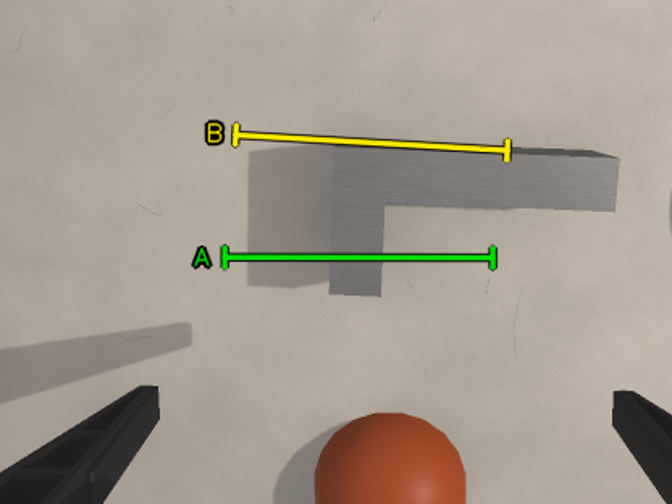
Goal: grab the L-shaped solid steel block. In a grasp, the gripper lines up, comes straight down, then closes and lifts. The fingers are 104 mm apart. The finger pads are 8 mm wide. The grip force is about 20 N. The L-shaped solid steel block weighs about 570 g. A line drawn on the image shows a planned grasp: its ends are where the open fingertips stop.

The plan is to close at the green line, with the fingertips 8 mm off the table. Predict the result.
It's held firmly, and lifts cleanly.
